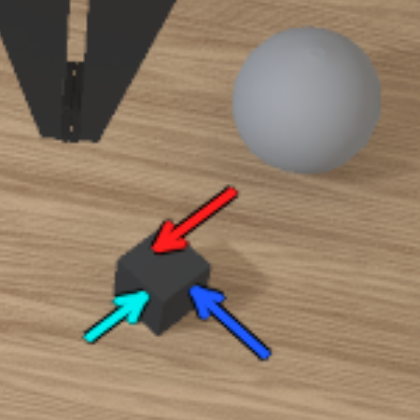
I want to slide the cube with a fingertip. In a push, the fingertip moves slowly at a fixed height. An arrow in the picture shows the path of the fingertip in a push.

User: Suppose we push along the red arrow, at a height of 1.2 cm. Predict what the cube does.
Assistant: It slides, and turns counterclockwise by about 40° (seen from above).
